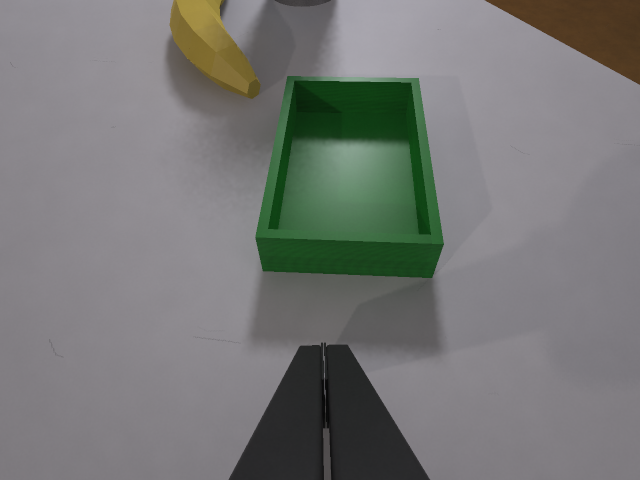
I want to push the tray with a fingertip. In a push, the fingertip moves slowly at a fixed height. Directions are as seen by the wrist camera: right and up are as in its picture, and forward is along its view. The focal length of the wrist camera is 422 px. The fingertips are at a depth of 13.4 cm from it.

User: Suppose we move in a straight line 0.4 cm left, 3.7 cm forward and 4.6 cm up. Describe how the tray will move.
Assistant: It slides, and turns clockwise by about 5° (seen from above).

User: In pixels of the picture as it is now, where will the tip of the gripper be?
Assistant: [312, 223]

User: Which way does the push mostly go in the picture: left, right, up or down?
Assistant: up
